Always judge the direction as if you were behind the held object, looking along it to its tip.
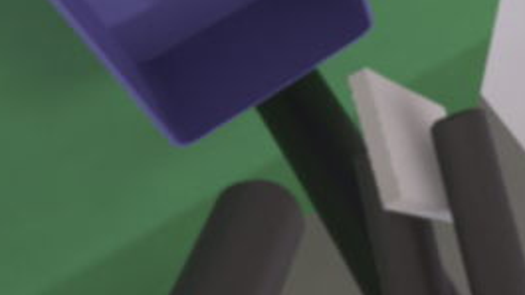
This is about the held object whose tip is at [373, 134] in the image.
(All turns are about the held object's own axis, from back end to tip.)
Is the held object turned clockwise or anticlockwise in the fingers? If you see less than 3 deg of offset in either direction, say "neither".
Clockwise
